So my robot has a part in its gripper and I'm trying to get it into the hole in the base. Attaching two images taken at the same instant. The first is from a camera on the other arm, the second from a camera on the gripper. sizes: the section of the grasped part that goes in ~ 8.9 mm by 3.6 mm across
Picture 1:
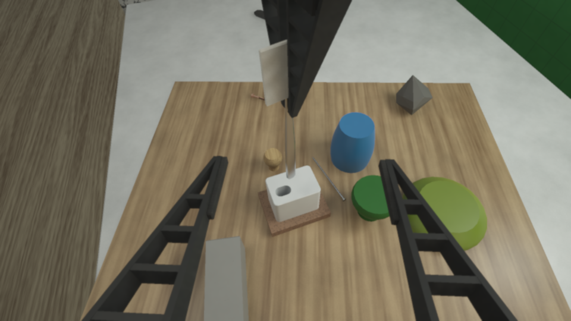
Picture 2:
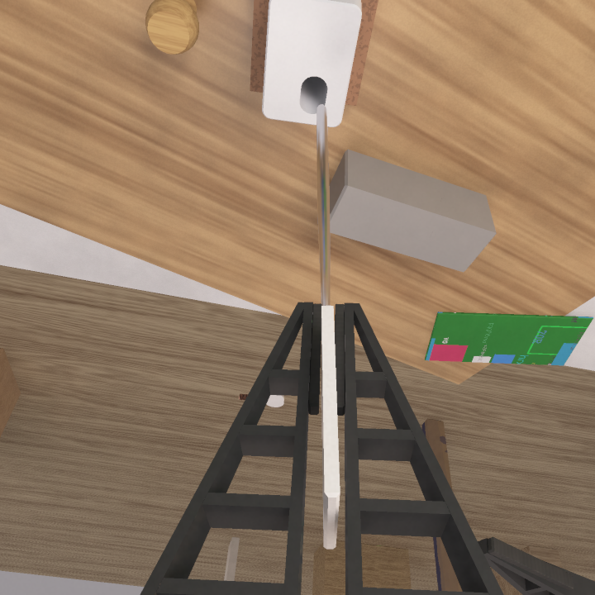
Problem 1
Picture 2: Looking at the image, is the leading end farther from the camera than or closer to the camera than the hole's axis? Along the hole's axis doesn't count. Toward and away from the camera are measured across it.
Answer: Closer

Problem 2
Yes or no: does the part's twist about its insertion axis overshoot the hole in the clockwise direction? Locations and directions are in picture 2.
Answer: No

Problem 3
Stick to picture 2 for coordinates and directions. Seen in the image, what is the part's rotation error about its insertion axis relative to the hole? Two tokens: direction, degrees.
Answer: anticlockwise 8

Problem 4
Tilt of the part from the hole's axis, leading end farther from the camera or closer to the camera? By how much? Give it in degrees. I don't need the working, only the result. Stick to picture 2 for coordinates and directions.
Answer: Closer, 1°

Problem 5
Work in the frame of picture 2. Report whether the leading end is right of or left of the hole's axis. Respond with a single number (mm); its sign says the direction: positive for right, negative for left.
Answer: 3.4

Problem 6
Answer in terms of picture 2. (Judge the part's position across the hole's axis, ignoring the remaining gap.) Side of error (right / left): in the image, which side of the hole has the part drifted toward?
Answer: Right

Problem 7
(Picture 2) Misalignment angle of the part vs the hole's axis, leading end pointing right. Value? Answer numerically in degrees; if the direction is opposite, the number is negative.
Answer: -3

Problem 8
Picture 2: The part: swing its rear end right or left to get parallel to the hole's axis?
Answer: Left
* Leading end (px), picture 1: (291, 177)
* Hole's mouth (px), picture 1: (283, 190)
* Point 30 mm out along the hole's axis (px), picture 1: (281, 174)
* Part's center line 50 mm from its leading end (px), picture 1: (289, 145)
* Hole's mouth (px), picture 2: (313, 95)
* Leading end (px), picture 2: (321, 111)
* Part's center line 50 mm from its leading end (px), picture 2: (323, 201)
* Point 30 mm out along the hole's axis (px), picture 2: (309, 137)
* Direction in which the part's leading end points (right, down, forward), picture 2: [0.01, -0.77, 0.64]
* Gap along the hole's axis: 24.5 mm
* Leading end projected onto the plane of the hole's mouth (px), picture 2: (323, 78)
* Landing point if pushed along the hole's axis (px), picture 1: (291, 190)
